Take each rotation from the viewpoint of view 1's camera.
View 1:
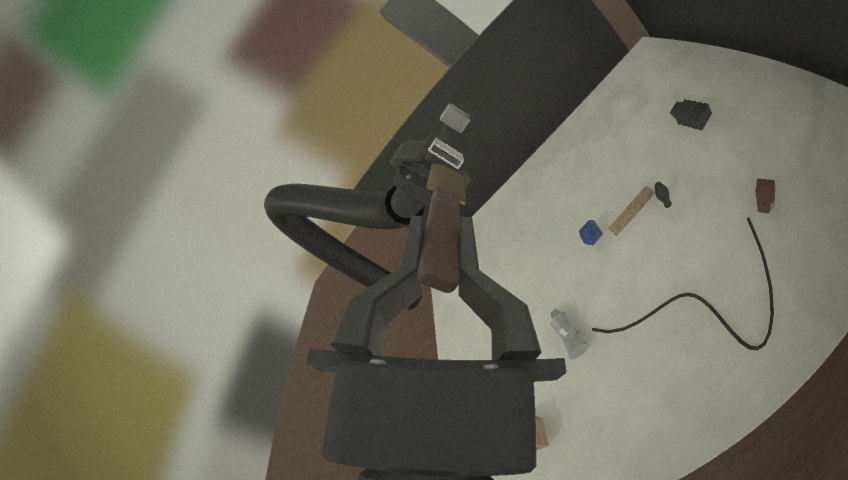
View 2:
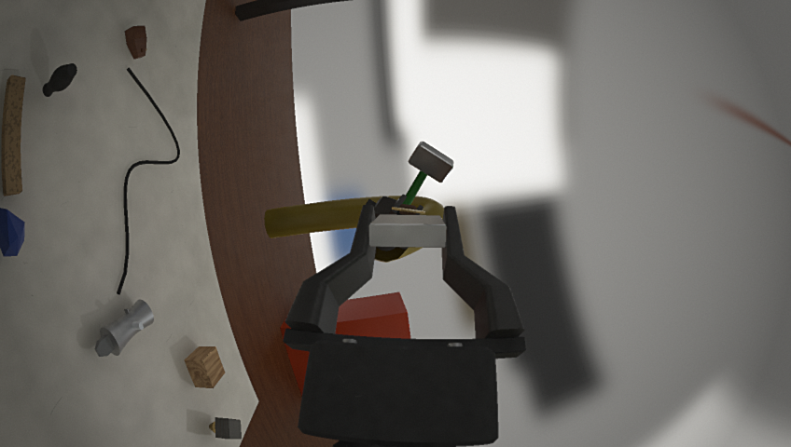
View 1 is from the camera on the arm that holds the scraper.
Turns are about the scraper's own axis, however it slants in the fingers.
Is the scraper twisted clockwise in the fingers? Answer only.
yes
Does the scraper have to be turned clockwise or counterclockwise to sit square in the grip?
counterclockwise
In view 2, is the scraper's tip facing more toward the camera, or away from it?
toward
